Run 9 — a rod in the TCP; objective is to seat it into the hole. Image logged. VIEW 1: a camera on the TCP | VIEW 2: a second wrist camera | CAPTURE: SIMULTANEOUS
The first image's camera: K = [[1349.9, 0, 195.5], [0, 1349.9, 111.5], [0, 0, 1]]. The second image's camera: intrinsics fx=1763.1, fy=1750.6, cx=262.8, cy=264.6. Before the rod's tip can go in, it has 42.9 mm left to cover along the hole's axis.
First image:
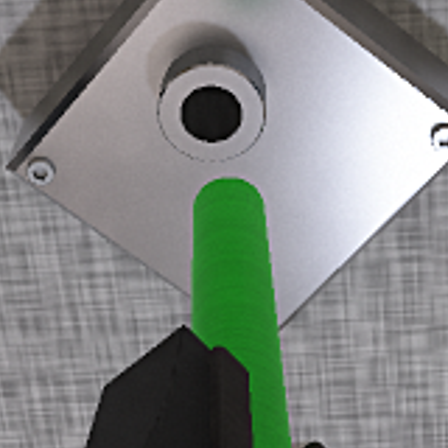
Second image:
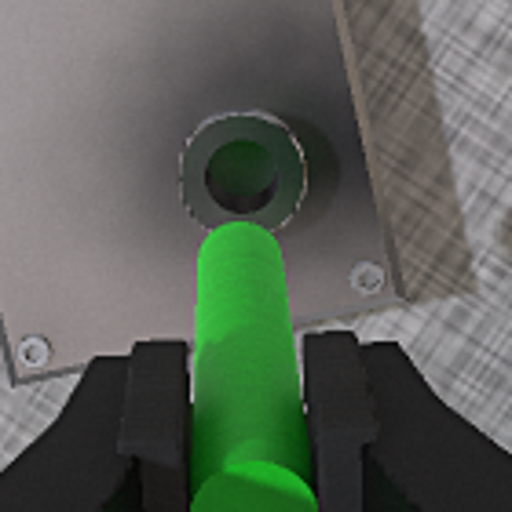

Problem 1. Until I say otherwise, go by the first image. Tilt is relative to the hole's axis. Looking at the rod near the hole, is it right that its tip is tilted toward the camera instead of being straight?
No

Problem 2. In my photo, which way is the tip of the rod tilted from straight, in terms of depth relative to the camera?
Away from the camera

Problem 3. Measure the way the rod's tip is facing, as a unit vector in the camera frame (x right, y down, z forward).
[0.00, -0.35, 0.94]

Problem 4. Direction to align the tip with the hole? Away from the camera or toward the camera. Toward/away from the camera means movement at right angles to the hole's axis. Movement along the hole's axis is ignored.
Away

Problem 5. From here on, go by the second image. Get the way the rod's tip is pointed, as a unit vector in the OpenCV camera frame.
[-0.03, -0.26, 0.97]

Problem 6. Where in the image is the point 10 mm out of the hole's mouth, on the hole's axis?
(241, 184)

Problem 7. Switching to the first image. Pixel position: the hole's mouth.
(211, 114)

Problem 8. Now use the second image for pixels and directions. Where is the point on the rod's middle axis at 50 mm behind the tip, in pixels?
(246, 386)

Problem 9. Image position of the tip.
(240, 262)

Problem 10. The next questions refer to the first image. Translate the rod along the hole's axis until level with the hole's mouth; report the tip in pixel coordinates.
(237, 94)

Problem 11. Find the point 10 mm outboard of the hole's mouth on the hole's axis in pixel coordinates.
(208, 138)

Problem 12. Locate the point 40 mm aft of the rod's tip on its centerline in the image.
(235, 343)

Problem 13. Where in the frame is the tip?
(228, 210)

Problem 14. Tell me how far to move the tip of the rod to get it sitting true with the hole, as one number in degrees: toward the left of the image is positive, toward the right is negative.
-3°

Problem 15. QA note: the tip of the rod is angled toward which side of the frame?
Left

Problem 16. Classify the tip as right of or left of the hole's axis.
Right

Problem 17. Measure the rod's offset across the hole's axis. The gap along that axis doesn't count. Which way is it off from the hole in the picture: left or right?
Right

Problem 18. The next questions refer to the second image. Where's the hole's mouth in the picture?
(242, 176)

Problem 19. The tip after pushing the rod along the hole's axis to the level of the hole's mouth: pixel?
(243, 216)

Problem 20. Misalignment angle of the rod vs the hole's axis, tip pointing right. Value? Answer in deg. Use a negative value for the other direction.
-1

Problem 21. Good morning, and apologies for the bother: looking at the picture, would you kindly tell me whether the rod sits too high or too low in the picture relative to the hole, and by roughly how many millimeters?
Too low, by 6 mm

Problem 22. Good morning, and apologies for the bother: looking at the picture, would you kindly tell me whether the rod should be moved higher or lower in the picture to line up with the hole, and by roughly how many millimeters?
Higher, by 6 mm
